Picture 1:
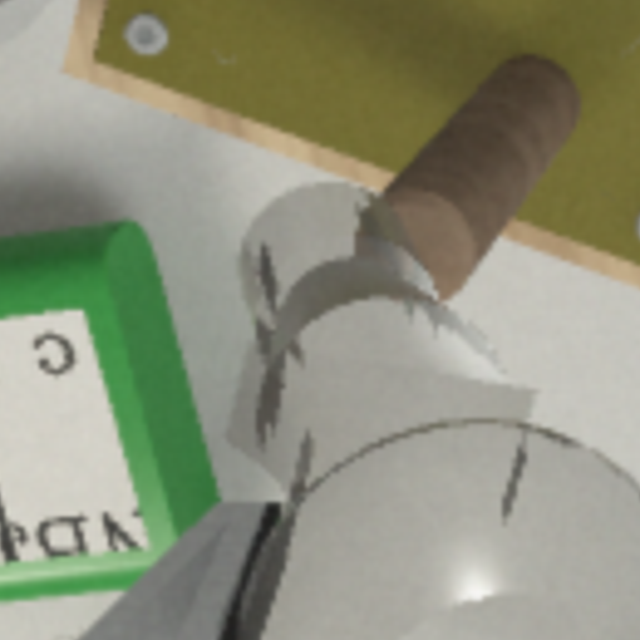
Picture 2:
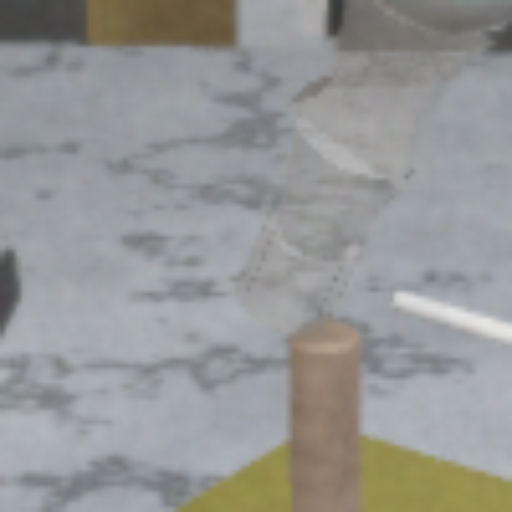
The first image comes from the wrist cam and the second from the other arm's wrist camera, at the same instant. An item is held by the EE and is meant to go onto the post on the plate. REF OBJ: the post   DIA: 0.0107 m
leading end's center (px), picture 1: [326, 262]
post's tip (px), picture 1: [411, 252]
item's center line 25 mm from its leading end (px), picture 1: [372, 384]
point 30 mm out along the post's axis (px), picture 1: [310, 377]
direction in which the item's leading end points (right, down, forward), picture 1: [-0.27, -0.42, 0.87]
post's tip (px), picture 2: [324, 332]
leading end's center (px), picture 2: [282, 304]
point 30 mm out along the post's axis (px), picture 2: [322, 142]
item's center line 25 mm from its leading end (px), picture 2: [343, 171]
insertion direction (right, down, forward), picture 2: [-0.03, 0.95, 0.32]
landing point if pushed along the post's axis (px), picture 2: [282, 327]
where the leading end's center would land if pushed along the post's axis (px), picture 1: [338, 249]
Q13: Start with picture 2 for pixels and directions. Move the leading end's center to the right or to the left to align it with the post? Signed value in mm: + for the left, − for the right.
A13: -6.1
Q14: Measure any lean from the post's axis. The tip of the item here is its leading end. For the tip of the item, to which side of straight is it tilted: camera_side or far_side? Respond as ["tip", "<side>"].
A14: ["tip", "far_side"]
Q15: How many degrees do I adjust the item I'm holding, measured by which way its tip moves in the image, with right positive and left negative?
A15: 21°
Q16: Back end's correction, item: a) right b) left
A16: b
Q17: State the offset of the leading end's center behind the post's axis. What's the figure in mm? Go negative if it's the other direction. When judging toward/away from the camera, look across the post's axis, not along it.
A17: 2.0
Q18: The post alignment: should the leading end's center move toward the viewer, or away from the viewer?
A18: toward
